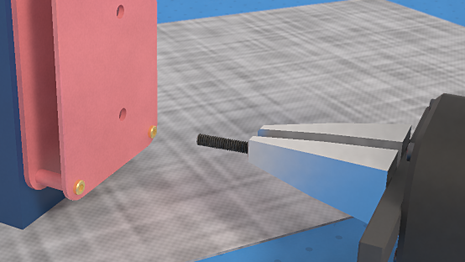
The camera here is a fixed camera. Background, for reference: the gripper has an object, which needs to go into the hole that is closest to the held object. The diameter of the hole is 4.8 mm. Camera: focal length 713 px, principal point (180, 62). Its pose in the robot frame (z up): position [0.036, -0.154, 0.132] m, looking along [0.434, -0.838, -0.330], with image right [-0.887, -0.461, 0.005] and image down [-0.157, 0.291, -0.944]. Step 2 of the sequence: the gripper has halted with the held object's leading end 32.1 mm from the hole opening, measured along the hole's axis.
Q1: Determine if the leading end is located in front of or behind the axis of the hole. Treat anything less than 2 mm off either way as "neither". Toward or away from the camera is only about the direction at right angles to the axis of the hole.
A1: In front
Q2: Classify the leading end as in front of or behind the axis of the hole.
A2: In front
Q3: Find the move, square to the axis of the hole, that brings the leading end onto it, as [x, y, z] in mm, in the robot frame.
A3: [0.0, -5.0, 0.3]
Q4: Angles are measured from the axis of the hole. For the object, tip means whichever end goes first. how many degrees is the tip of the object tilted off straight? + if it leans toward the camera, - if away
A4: +5°
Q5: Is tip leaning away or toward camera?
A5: toward
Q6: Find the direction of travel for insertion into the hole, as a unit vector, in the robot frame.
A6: [1.00, 0.00, 0.00]
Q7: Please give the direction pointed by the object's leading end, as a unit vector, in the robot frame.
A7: [1.00, 0.10, 0.00]
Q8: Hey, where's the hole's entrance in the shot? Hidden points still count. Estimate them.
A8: (122, 114)
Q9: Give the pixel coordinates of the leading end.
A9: (198, 139)
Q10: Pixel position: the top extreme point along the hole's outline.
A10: (124, 108)
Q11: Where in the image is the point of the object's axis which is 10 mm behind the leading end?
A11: (227, 144)
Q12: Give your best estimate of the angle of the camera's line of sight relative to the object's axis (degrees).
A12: 72
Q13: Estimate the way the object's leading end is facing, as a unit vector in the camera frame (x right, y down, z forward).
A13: [-0.93, -0.13, 0.35]
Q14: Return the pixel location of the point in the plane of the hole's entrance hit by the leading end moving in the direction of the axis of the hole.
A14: (115, 120)
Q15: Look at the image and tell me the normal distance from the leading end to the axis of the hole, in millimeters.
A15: 5.0
